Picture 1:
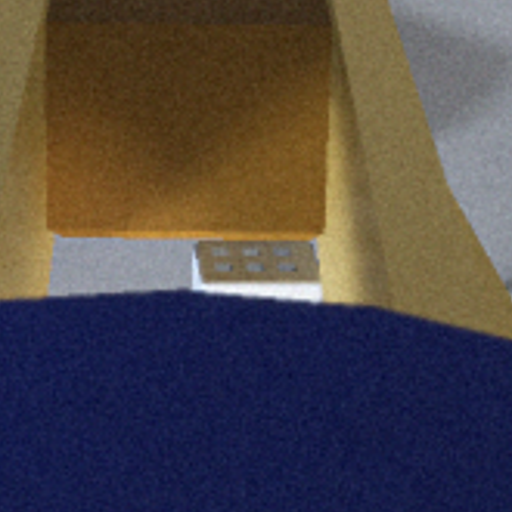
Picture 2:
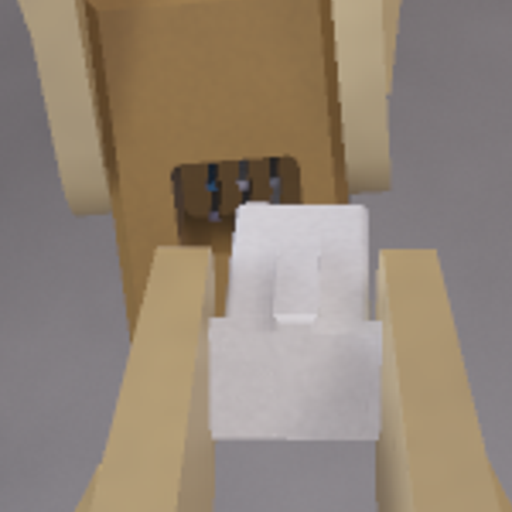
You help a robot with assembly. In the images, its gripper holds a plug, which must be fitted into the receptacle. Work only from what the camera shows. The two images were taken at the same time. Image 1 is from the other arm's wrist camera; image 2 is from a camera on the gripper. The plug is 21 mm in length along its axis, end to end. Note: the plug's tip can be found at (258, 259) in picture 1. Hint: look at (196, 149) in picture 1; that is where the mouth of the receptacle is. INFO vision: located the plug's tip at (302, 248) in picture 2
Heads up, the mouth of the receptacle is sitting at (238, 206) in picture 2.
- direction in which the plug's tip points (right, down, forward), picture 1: [0.03, -0.95, -0.32]
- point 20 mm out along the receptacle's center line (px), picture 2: (231, 312)
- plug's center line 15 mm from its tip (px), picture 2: (297, 342)
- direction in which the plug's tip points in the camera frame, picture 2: [0.03, -0.45, 0.89]
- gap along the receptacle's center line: 9.4 mm
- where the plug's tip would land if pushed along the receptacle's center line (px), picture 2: (302, 202)
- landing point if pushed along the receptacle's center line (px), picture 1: (260, 150)
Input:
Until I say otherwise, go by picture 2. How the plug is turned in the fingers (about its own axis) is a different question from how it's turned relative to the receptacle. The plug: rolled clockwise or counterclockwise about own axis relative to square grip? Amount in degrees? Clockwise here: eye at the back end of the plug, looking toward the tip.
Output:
0 degrees
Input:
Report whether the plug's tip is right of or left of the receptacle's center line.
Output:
right
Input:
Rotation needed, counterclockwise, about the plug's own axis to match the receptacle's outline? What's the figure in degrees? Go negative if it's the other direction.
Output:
5
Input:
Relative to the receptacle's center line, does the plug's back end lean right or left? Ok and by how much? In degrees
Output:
1 degree left
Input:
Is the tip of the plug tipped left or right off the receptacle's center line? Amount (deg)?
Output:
1 degree right
